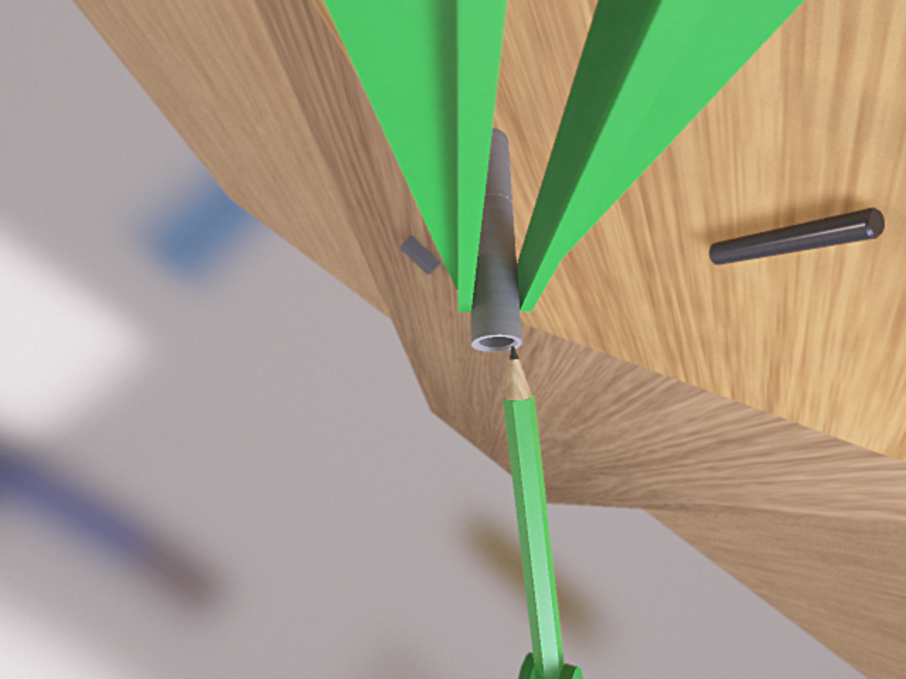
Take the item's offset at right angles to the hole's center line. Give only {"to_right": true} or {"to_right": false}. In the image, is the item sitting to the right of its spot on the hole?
{"to_right": true}
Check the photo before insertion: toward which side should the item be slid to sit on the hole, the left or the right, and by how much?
The left, 4.2 mm
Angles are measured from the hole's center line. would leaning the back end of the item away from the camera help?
no
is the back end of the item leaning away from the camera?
yes
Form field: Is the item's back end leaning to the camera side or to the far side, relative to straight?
The back end leans 26° to the far side.
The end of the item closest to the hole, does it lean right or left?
It leans left.
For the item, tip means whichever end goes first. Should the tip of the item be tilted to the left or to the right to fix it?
The tip should be tilted to the right.
